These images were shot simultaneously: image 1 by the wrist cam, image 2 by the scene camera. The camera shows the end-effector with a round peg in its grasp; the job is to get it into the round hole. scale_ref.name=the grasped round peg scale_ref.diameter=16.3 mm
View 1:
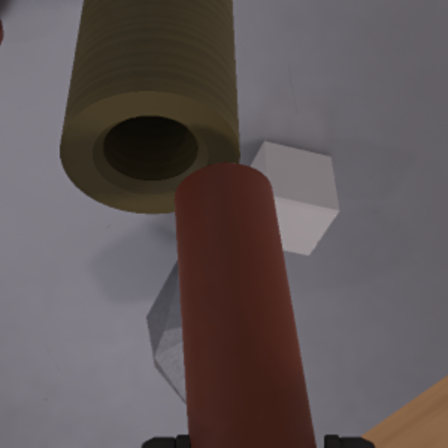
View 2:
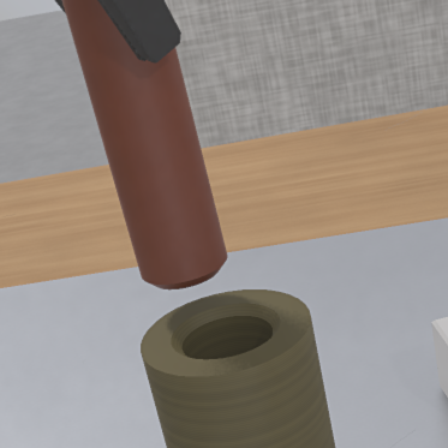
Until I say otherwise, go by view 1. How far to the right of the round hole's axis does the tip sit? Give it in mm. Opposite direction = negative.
12.3

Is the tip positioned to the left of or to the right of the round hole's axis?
right

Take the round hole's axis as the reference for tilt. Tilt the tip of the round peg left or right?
Right

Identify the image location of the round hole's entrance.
(150, 156)

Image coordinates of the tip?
(222, 187)

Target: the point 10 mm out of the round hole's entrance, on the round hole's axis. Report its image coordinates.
(147, 202)

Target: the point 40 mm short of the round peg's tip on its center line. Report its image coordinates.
(249, 422)

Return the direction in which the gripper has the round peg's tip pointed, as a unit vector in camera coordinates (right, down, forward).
[-0.09, -0.62, 0.78]

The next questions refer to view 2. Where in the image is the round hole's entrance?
(225, 330)

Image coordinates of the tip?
(187, 275)

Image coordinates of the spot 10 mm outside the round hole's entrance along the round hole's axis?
(214, 281)

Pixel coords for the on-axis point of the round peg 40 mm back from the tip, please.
(130, 62)

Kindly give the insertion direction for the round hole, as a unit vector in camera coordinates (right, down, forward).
[0.16, 0.87, 0.47]

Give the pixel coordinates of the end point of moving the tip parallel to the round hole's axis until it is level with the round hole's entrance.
(195, 308)

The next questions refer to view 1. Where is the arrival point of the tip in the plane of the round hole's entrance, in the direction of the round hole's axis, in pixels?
(221, 155)
